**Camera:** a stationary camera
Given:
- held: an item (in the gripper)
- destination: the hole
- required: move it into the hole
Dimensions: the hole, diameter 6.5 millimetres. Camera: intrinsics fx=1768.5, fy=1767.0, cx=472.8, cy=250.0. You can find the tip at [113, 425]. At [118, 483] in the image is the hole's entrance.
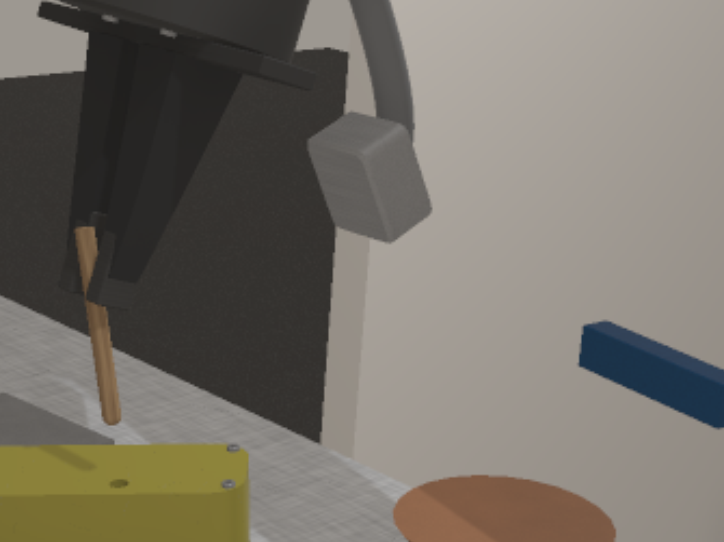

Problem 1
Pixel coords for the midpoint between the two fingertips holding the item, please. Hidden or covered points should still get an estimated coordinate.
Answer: [92, 298]
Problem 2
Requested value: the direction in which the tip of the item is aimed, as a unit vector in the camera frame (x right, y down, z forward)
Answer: [0.11, 0.98, 0.14]
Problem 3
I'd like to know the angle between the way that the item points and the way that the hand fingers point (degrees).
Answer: 24°
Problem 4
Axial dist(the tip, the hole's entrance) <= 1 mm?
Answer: No
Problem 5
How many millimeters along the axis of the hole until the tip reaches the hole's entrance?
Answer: 19.9 mm
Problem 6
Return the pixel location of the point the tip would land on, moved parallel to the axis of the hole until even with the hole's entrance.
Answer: [115, 481]
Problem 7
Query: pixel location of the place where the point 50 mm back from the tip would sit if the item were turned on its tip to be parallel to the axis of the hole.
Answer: [107, 280]
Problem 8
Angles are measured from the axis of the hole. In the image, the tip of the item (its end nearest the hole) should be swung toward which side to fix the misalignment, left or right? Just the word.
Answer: left
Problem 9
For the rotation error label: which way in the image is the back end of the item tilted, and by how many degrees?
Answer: Left, 6°
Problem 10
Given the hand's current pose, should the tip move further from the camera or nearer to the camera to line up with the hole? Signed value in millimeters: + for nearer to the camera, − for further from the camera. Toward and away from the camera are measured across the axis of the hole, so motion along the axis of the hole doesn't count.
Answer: 2.1
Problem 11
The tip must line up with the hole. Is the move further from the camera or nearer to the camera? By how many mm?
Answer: Nearer, 2.1 mm
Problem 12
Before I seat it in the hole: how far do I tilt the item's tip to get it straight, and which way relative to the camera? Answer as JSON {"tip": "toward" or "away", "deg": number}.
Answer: {"tip": "away", "deg": 10}
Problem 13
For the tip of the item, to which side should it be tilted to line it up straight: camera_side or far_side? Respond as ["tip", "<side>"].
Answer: ["tip", "far_side"]
